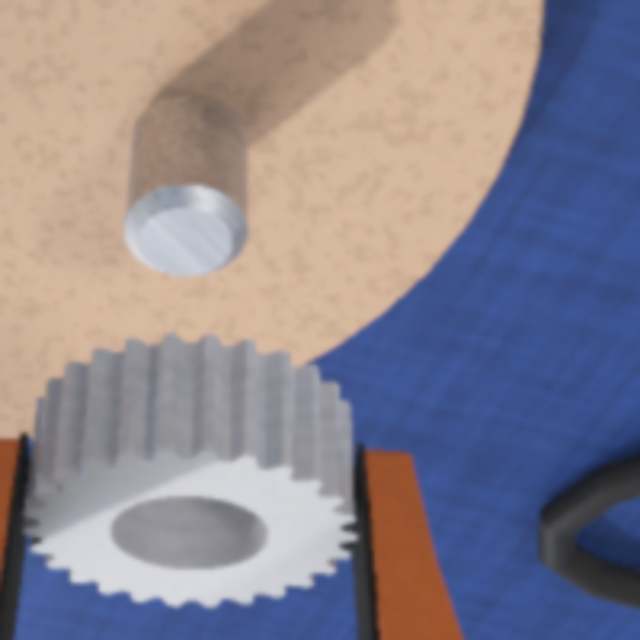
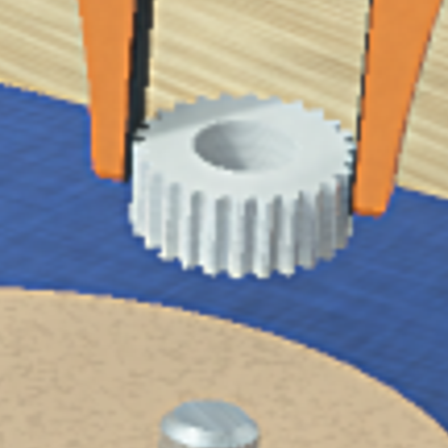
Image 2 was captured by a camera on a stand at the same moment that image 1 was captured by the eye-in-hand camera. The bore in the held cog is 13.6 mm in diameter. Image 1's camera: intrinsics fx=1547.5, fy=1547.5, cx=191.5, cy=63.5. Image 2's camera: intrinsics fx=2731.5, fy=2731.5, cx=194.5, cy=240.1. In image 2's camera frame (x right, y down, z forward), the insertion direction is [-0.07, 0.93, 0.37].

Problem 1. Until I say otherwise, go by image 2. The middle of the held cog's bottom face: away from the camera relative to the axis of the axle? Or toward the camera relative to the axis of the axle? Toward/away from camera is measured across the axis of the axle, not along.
Away
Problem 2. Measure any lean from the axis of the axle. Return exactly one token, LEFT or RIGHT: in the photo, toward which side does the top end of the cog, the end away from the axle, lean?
LEFT
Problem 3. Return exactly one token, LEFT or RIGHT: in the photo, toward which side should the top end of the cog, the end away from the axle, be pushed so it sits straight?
RIGHT
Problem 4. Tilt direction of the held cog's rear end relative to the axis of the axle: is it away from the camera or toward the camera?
Toward
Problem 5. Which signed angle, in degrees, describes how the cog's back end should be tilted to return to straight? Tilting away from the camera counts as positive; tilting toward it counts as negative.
+10°
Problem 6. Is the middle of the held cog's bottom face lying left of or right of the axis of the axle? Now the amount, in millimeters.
Right, 1.8 mm
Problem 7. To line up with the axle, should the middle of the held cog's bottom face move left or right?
Left
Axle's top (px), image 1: (185, 242)
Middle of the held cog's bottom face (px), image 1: (193, 421)
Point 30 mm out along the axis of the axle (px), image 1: (176, 474)
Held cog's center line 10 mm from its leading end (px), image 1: (189, 524)
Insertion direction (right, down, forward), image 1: [0.02, -0.60, 0.80]
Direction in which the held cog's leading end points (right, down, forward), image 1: [0.03, -0.73, 0.69]
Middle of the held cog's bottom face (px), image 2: (241, 219)
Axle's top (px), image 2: (210, 415)
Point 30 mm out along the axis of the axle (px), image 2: (229, 201)
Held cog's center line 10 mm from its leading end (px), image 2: (245, 151)
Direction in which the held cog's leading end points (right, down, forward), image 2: [-0.04, 0.86, 0.52]
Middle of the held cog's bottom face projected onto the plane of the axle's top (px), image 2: (225, 406)
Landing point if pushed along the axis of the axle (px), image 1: (199, 220)
